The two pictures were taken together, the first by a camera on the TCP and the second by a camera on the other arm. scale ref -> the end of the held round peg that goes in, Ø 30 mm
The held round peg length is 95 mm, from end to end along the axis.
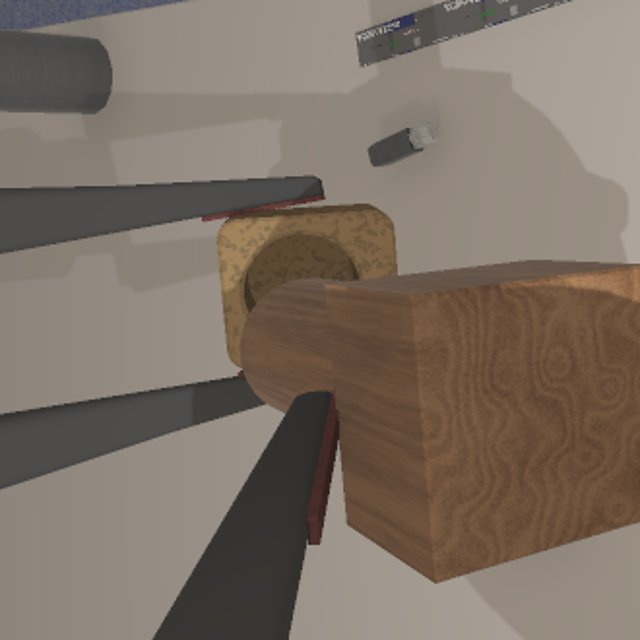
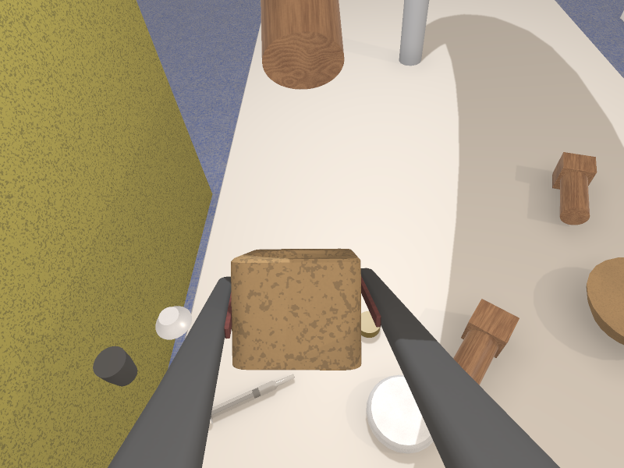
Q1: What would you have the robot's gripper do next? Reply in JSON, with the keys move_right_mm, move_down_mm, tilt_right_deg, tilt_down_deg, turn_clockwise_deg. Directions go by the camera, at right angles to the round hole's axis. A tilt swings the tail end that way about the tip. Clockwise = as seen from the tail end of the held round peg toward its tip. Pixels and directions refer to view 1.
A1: {"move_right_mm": 0.2, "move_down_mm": -2.1, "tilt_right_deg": -18, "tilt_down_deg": 4, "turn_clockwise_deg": 0}
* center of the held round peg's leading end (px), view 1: x=308, y=346
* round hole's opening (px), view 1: x=303, y=291
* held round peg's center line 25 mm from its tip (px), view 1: x=352, y=359
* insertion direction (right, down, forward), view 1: [-0.23, -0.14, 0.96]
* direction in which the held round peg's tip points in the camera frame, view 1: [-0.53, -0.05, 0.85]
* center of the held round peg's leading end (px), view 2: x=303, y=63
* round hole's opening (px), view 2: x=299, y=253
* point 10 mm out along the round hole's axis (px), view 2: x=299, y=226
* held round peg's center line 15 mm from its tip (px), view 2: x=301, y=30
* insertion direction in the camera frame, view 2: [0.01, 1.00, 0.03]
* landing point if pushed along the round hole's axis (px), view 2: x=305, y=253
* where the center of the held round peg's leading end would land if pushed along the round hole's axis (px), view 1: x=302, y=298
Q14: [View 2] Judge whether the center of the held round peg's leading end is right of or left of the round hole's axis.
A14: right
